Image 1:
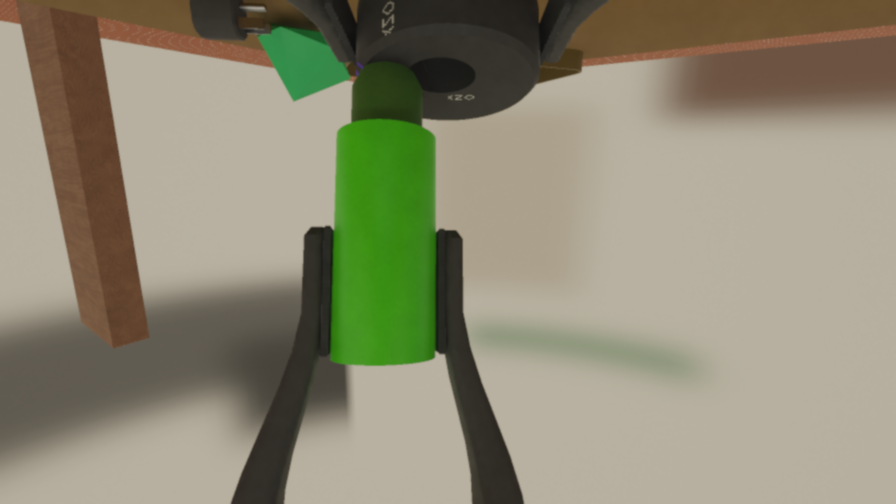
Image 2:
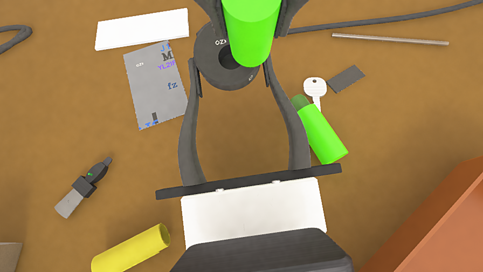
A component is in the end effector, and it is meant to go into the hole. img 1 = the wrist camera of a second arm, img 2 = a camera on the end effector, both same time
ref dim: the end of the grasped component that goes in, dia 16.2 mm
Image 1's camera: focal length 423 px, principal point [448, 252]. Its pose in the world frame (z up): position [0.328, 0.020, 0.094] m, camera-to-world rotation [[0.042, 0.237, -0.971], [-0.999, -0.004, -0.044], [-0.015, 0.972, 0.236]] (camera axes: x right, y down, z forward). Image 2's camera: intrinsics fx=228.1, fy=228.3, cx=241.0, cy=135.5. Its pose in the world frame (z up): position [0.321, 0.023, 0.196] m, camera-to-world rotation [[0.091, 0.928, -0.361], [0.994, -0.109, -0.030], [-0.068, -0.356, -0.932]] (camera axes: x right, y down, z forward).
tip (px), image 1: [387, 76]
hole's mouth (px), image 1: [441, 76]
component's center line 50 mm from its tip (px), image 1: [384, 293]
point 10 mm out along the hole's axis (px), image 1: [441, 116]
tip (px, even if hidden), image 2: [250, 57]
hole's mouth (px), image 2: [230, 56]
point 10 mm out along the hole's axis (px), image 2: [229, 50]
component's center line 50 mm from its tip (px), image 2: [251, 12]
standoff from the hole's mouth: 1.5 mm
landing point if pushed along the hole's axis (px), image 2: [250, 58]
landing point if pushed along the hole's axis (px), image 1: [387, 70]
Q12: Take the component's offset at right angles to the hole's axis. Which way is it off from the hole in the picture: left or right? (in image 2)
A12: Right
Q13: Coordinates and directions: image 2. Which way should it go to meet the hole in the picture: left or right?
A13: Left
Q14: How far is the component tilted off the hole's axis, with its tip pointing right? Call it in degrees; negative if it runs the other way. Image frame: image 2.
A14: 0
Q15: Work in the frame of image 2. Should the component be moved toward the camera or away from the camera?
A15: away from the camera
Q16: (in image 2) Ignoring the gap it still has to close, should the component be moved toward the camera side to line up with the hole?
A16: No
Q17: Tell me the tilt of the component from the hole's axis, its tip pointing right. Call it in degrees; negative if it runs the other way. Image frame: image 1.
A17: 0
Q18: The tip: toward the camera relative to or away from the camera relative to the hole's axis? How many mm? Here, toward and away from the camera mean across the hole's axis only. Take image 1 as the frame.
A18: toward, 1.9 mm
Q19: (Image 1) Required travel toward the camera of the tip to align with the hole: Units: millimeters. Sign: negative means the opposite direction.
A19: -1.9
